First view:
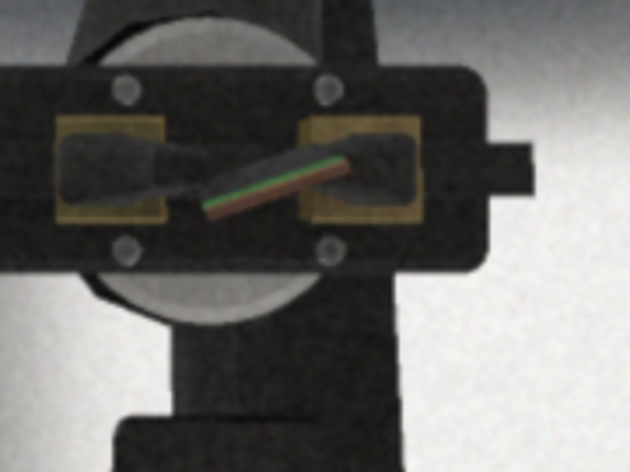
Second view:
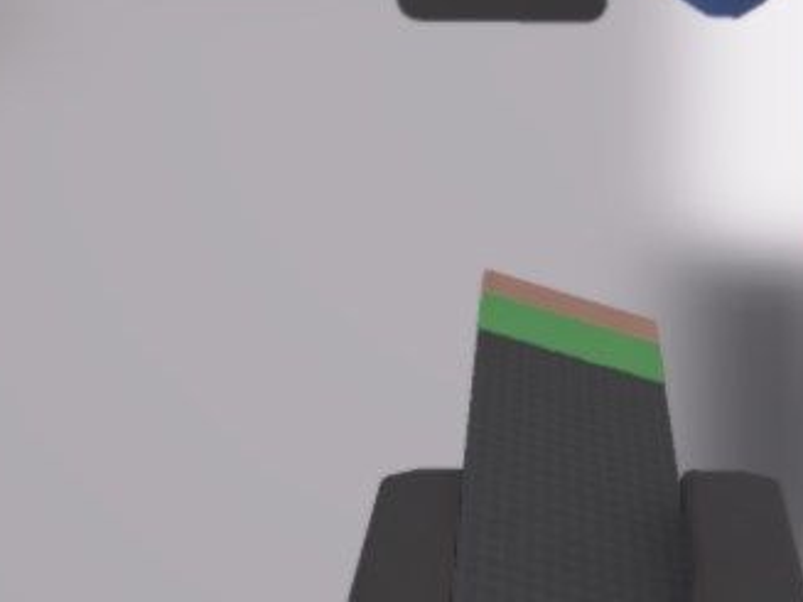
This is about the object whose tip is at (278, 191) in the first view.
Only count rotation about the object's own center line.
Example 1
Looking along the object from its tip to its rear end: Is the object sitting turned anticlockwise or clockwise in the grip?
anticlockwise
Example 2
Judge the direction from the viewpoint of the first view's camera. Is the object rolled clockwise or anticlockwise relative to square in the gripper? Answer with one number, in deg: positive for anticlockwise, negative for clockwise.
19.5
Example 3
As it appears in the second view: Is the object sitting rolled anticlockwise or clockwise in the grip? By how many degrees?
clockwise, 19.5 degrees
